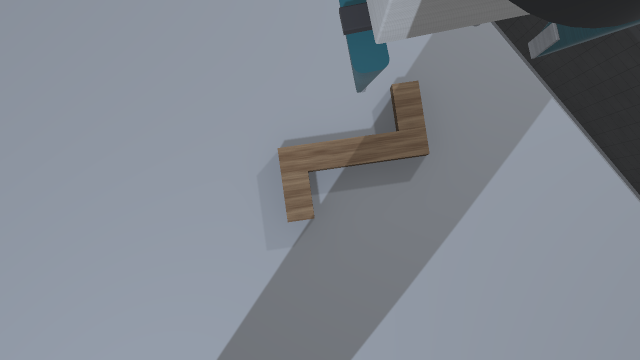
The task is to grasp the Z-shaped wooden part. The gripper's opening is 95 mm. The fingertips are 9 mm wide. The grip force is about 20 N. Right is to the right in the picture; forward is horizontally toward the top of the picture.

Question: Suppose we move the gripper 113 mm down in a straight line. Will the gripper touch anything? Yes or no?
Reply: No
